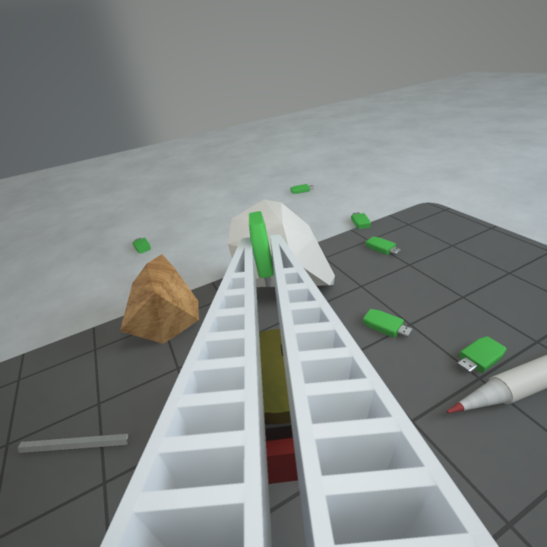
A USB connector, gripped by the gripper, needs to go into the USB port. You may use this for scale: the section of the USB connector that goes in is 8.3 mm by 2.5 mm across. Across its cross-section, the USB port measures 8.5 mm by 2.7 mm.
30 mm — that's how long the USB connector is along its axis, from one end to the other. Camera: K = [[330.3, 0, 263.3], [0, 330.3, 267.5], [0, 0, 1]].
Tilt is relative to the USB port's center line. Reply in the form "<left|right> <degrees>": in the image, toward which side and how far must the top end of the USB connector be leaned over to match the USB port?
right 3

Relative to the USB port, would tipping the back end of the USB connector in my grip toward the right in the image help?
Yes

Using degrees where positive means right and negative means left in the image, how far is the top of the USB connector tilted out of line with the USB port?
-3°

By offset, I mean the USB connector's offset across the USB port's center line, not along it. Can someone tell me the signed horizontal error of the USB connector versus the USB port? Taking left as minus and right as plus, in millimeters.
-2.8 mm

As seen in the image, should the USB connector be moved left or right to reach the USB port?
Right

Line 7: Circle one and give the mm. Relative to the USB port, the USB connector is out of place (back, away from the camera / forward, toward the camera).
Back, away from the camera, 4.0 mm

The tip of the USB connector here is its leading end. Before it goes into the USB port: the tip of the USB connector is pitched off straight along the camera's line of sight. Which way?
Toward the lens
